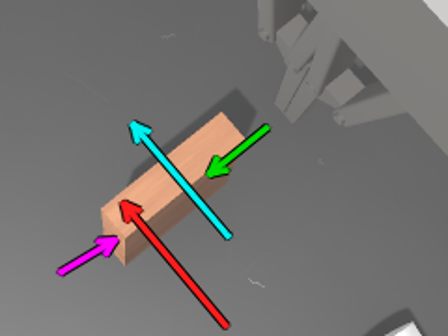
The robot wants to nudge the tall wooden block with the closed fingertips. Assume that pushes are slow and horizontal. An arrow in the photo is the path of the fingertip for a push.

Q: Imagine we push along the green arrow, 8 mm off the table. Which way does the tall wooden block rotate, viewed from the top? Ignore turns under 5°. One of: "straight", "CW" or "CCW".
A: straight
